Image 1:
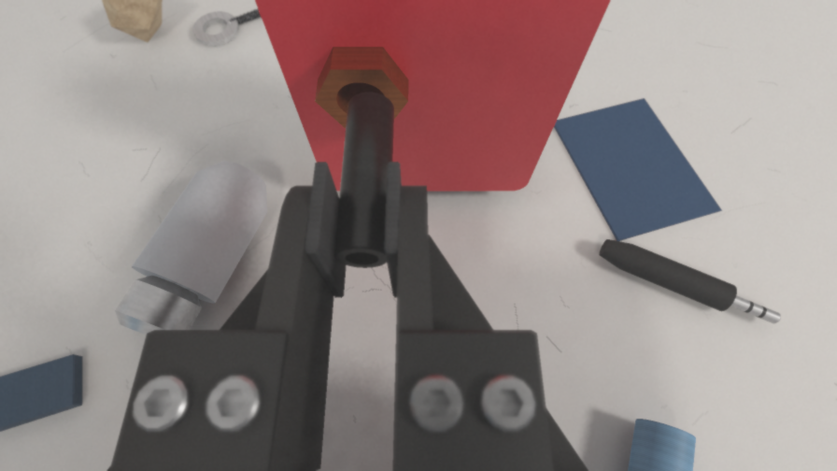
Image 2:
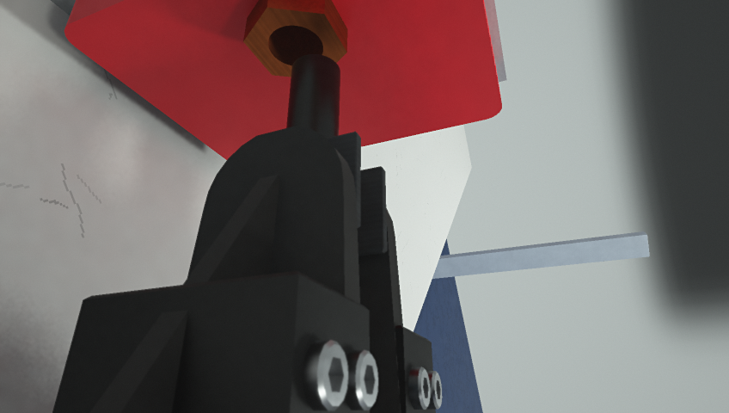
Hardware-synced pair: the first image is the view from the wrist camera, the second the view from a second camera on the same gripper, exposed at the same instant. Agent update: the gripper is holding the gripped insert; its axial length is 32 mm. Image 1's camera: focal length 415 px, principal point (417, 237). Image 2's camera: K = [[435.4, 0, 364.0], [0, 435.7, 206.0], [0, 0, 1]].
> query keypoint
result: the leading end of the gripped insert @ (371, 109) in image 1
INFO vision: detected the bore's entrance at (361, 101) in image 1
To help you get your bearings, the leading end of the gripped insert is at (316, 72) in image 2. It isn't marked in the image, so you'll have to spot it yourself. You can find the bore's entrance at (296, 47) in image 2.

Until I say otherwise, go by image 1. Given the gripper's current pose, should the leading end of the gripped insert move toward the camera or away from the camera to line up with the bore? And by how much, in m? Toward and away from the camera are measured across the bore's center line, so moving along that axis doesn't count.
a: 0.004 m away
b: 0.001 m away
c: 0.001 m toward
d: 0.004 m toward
a
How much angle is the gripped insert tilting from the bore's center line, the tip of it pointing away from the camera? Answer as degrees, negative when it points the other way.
0
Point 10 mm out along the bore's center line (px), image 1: (358, 139)
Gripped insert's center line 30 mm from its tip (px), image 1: (362, 248)
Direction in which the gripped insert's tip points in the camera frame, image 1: [0.00, -0.91, 0.42]
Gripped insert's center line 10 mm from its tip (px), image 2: (313, 115)
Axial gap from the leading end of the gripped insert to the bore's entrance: 0.005 m
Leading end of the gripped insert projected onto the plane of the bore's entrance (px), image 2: (317, 51)
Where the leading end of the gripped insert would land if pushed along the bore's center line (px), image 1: (372, 89)
